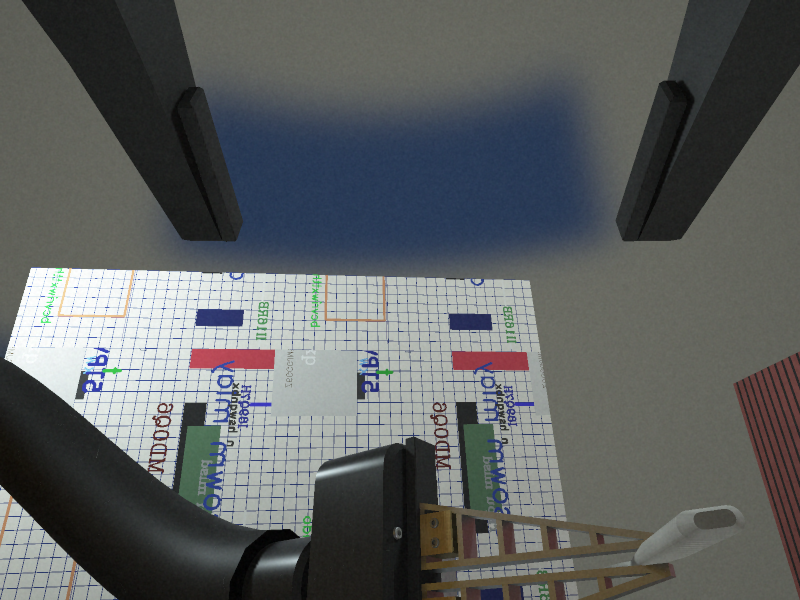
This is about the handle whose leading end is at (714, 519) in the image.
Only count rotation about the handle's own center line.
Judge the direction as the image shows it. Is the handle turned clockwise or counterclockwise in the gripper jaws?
Counterclockwise
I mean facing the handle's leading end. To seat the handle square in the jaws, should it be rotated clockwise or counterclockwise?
Clockwise
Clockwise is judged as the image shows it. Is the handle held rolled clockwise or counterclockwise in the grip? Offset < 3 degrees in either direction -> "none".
Counterclockwise
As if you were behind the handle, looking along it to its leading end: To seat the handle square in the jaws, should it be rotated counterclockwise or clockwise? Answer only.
Counterclockwise
